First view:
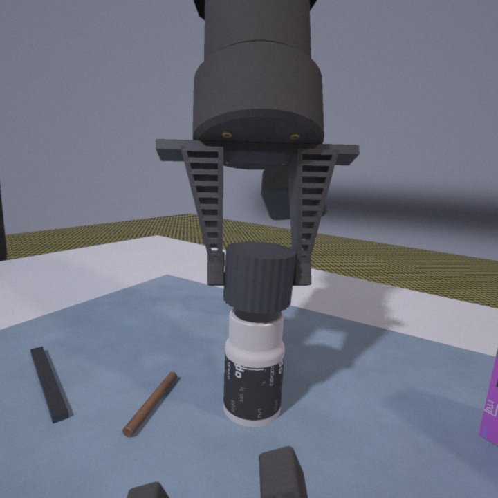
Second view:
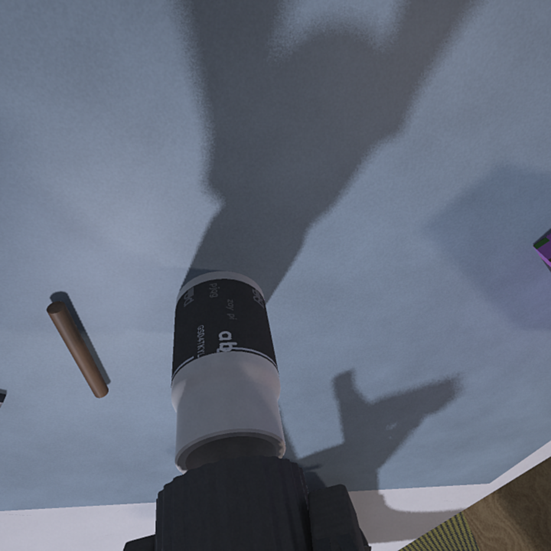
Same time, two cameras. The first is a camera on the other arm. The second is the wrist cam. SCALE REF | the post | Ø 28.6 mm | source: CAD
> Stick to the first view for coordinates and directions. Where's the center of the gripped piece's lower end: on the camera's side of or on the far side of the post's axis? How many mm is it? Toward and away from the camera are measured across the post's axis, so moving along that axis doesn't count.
Far side, 0.5 mm
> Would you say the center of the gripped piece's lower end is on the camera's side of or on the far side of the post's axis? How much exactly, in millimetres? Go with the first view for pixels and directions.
Far side, 0.5 mm
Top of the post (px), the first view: [256, 313]
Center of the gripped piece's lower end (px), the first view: [257, 299]
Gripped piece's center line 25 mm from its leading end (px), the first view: [260, 253]
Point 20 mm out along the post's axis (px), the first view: [258, 277]
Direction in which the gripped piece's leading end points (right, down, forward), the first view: [-0.07, 0.97, 0.25]
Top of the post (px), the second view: [231, 458]
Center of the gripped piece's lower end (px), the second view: [232, 490]
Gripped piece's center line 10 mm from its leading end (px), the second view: [237, 537]
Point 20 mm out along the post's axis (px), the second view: [238, 550]
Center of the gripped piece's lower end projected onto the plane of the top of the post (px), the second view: [230, 458]
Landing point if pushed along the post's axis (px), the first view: [256, 313]
